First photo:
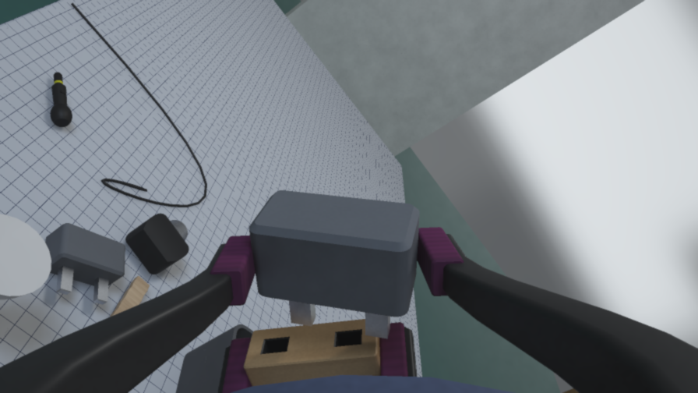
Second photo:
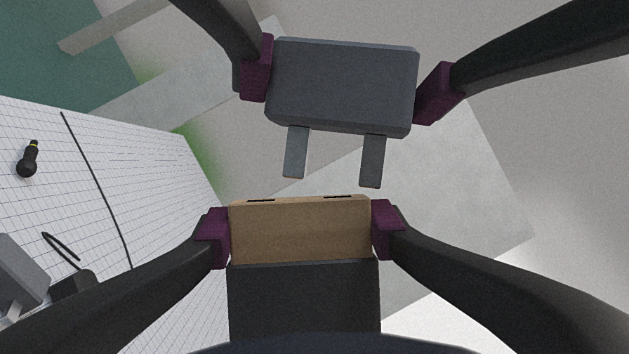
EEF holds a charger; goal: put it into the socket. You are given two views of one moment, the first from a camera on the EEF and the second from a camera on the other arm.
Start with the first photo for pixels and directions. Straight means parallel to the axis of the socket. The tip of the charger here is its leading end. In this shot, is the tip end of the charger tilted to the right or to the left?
It's tilted to the left.

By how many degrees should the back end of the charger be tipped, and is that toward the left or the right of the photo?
10°, toward the left.

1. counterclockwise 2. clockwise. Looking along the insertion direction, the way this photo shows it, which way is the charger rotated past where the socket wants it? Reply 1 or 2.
2

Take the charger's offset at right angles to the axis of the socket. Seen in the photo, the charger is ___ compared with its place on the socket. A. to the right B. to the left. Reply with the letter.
A

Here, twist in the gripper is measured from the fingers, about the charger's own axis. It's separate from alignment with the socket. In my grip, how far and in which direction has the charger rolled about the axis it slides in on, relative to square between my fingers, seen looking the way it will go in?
16° clockwise

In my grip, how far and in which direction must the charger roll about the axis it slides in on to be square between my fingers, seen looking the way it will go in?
16° counterclockwise
